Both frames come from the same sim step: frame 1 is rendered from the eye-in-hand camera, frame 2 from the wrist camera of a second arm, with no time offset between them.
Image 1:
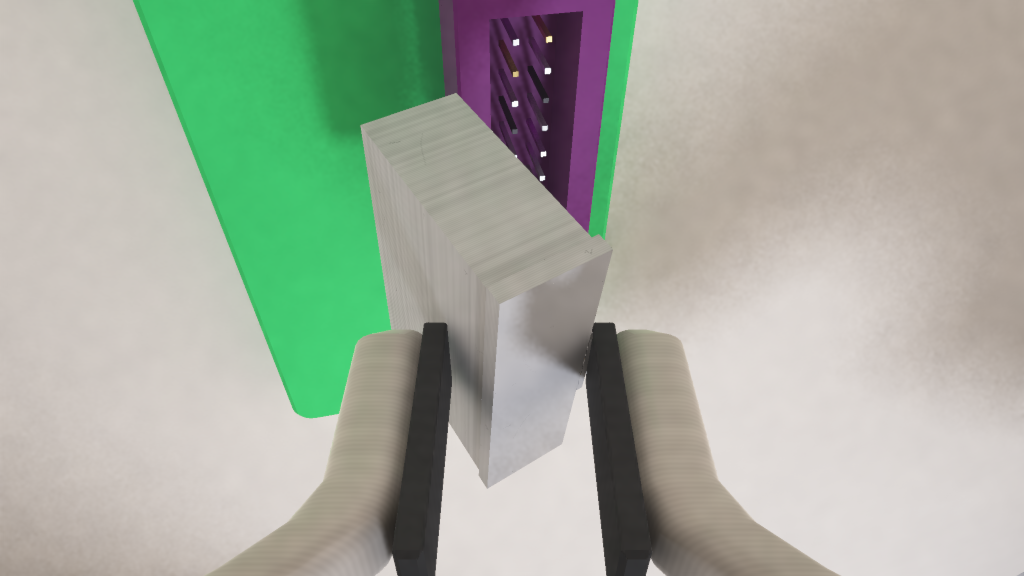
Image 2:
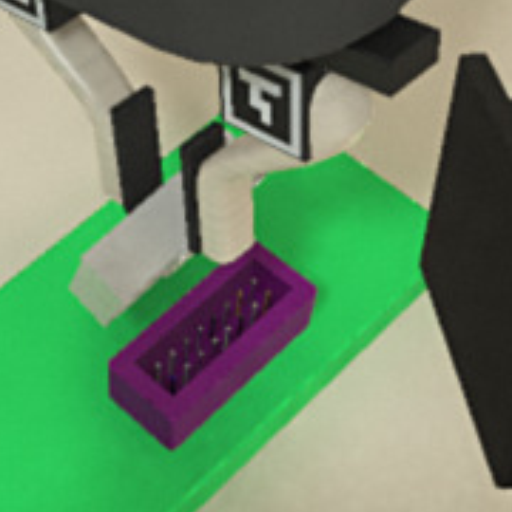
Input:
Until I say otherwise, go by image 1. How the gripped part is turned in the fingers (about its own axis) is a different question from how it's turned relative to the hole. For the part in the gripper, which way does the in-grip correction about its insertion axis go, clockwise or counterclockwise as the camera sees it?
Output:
counterclockwise
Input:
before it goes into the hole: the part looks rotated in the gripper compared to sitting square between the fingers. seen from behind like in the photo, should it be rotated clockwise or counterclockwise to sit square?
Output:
counterclockwise
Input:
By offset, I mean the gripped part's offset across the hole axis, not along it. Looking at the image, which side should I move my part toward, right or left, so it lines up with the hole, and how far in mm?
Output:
Right, 17.2 mm
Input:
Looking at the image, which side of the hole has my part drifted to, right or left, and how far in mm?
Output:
Left, 17.2 mm
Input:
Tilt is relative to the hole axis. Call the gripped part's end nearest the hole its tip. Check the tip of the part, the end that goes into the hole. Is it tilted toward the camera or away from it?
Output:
Toward the camera
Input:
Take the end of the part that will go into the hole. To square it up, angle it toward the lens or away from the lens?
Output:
Away from the lens
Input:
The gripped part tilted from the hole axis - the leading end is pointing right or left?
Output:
left
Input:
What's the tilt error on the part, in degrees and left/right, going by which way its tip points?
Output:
18° left
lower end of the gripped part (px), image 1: (418, 229)
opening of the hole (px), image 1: (532, 149)
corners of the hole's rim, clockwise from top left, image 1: (489, 19), (583, 11), (563, 244), (493, 254)
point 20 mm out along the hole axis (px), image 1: (572, 244)
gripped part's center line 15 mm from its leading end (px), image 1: (481, 314)
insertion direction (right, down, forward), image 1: [-0.22, -0.70, 0.68]
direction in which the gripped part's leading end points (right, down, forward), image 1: [-0.54, -0.68, 0.49]
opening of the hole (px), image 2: (214, 324)
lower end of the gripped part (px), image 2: (150, 250)
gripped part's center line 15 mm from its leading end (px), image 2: (164, 230)
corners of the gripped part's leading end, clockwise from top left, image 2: (68, 288), (194, 177), (230, 214), (104, 327)
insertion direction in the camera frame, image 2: [0.01, 0.55, 0.84]
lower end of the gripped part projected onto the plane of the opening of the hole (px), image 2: (149, 281)
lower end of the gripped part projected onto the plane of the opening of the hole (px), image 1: (407, 175)
